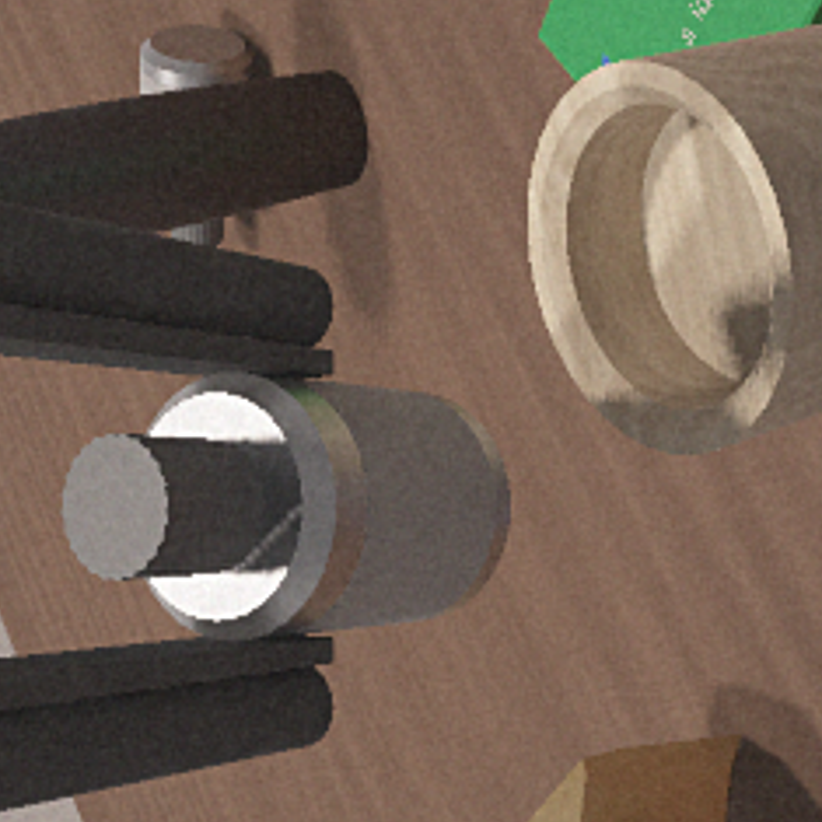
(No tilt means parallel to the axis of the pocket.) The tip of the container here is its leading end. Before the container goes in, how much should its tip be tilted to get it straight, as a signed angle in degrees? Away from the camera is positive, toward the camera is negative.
-29°

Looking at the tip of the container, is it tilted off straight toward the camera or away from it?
Away

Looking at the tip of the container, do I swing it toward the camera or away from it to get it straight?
Toward

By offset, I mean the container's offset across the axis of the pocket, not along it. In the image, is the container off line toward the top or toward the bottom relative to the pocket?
Toward the bottom

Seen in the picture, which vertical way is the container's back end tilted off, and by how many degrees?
Up, 12°

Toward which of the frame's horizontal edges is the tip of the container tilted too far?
Toward the bottom edge

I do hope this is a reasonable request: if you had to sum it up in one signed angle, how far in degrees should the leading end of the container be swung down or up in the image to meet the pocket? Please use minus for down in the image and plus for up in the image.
+12°

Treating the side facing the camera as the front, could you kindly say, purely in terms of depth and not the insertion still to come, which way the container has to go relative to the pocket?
Toward the front
